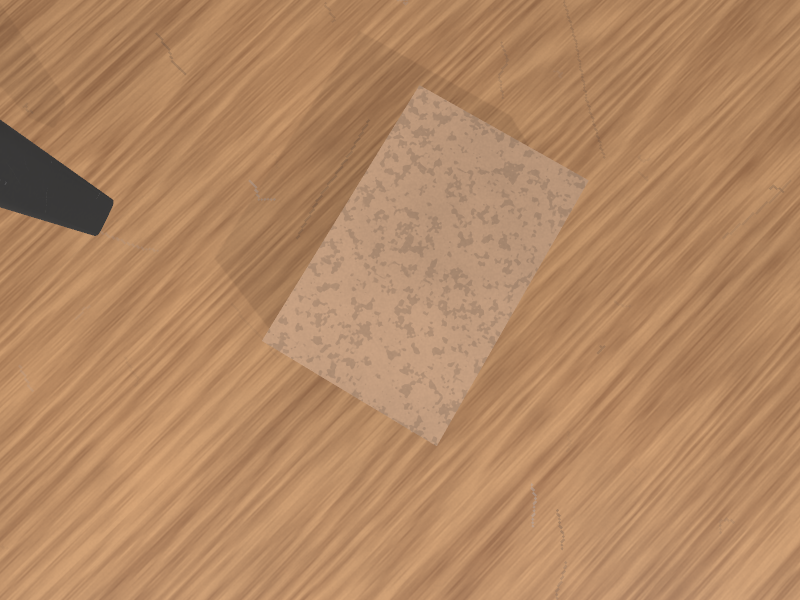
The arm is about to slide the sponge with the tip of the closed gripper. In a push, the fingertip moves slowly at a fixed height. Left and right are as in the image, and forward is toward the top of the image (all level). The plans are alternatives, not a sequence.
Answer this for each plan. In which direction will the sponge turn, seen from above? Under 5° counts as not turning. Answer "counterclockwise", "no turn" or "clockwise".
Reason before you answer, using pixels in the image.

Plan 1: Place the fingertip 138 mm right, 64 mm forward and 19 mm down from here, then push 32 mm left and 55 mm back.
Center of mass: (425, 266)
Path: (563, 36) to (466, 200)
Looking along the push, its line passes 1 mm left of the center of mass.
That leaves almost no lever to turn it.
Answer: no turn

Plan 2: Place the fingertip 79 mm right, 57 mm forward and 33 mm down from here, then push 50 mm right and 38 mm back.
Center of mass: (425, 266)
Path: (382, 79) to (529, 184)
Looking along the push, its line passes 45 mm left of the center of mass.
Pushing on the left turns it clockwise.
Answer: clockwise

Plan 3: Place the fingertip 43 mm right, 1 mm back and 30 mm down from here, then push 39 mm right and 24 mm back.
Center of mass: (425, 266)
Path: (273, 240) to (389, 311)
Looking along the push, its line passes 18 mm right of the center of mass.
Pushing on the right turns it counterclockwise.
Answer: counterclockwise

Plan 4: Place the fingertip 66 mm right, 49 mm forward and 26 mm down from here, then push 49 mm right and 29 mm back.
Center of mass: (425, 266)
Path: (342, 91) to (490, 175)
Looking along the push, its line passes 38 mm left of the center of mass.
Pushing on the left turns it clockwise.
Answer: clockwise

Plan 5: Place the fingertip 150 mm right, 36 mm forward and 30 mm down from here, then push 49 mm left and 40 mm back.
Center of mass: (425, 266)
Path: (592, 131) to (449, 248)
The line of the push goes through the center of mass.
That leaves almost no lever to turn it.
Answer: no turn

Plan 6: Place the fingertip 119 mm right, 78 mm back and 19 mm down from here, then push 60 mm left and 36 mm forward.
Center of mass: (425, 266)
Path: (513, 484) to (313, 364)
Looking along the push, its line passes 45 mm left of the center of mass.
Pushing on the left turns it clockwise.
Answer: clockwise
